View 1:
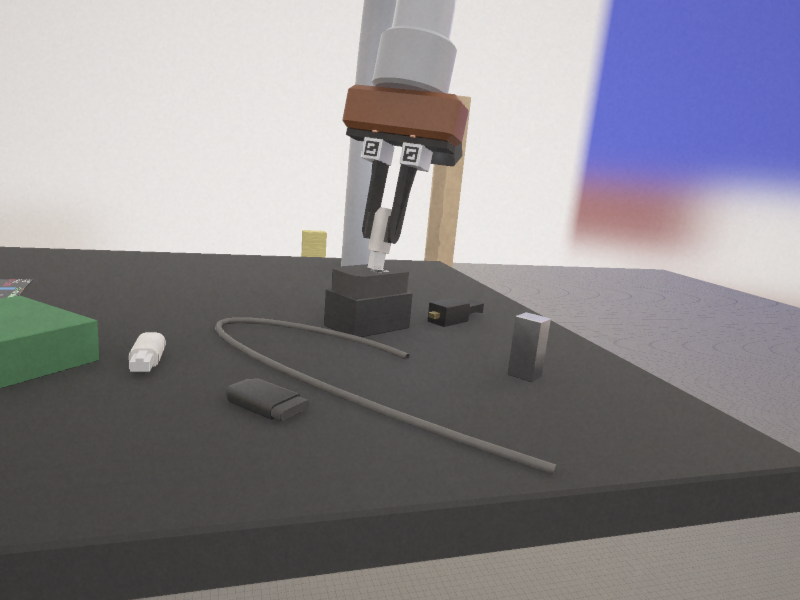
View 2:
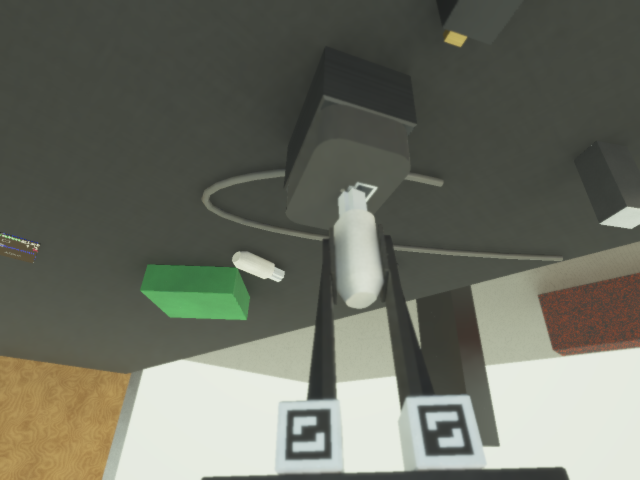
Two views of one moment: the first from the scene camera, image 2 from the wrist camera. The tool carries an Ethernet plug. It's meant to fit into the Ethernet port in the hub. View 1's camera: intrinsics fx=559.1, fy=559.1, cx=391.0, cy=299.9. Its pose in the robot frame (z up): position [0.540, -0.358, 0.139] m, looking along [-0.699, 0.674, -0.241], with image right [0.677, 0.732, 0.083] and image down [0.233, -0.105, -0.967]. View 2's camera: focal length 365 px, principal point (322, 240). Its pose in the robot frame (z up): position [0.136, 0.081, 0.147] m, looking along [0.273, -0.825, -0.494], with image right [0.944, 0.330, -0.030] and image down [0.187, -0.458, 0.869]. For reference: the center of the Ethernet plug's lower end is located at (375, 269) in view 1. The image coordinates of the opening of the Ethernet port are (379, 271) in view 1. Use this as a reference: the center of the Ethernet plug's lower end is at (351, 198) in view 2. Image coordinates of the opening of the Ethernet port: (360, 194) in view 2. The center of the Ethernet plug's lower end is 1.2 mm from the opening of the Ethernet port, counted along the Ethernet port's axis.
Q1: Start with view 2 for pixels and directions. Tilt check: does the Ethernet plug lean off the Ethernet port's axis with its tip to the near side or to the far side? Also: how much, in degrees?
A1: Far side, 9 deg
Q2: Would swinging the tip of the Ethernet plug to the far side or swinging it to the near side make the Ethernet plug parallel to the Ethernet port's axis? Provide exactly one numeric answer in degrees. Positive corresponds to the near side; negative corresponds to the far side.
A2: 9
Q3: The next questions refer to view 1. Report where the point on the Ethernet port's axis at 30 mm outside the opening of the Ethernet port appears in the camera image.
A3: (382, 236)
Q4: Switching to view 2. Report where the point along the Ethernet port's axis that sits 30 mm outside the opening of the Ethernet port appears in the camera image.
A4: (362, 253)
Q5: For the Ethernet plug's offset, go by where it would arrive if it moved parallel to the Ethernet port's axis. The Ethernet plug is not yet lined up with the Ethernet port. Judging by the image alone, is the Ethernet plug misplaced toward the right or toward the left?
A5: Toward the left
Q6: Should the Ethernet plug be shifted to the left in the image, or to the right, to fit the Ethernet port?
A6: It should be shifted to the right.
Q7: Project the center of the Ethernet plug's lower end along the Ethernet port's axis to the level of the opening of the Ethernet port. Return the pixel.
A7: (351, 196)
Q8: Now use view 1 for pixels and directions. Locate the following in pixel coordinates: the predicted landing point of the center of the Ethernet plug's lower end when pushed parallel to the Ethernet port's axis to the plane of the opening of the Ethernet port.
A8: (374, 270)
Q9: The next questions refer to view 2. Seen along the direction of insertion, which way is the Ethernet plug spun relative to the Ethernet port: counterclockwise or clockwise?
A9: It's spun clockwise.
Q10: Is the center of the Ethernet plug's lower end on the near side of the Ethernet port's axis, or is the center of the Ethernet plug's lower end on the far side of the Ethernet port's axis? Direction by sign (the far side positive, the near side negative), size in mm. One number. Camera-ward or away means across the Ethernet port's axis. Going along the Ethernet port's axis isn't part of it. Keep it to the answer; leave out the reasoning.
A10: 1.3
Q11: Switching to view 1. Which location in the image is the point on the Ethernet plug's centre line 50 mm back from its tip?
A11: (386, 211)
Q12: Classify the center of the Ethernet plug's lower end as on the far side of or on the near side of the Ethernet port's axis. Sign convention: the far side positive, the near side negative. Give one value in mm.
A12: 0.4
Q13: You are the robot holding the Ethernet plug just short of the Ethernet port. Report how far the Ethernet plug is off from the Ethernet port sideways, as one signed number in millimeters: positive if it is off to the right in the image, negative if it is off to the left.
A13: -4.2 mm
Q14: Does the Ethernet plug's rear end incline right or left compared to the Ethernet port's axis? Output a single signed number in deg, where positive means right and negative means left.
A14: 7
